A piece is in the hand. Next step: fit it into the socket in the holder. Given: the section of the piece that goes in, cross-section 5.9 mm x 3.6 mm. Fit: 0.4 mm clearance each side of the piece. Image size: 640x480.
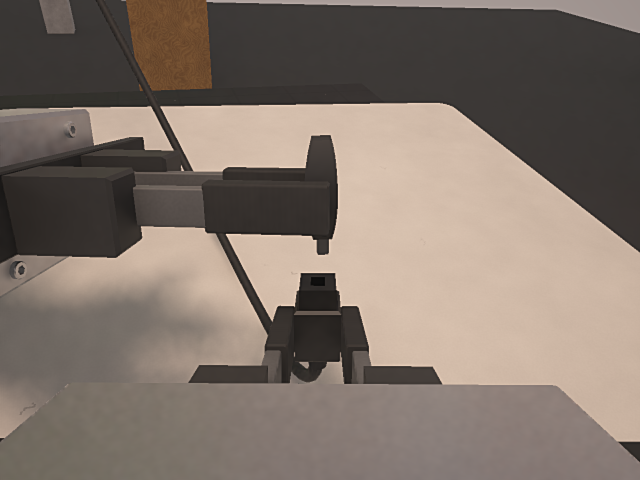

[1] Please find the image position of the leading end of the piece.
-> (323, 251)
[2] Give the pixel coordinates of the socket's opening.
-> (317, 281)
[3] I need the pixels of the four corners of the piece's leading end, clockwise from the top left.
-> (318, 248), (328, 248), (328, 254), (317, 254)
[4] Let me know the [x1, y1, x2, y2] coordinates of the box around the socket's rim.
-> [310, 276, 325, 285]
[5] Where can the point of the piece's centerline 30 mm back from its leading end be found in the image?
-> (320, 149)
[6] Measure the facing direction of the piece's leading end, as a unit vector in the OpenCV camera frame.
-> [0.02, 0.93, 0.37]
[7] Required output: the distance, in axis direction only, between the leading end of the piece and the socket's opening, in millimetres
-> 11.0 mm
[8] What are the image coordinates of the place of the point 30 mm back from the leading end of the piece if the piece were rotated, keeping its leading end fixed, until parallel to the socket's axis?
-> (323, 148)
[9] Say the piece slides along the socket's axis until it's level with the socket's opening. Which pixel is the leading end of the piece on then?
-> (322, 285)
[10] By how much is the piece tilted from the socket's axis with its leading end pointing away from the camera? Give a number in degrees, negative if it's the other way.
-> 3
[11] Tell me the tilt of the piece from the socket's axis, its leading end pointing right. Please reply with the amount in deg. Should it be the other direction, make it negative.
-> 1
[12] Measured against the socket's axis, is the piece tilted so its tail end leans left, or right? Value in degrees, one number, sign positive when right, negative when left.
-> -1
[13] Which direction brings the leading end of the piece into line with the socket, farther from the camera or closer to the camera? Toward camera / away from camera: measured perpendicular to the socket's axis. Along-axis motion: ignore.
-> Farther
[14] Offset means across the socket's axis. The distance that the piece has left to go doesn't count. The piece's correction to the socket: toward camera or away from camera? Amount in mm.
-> Away from camera, 3.2 mm.
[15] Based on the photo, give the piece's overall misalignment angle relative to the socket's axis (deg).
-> 3 degrees
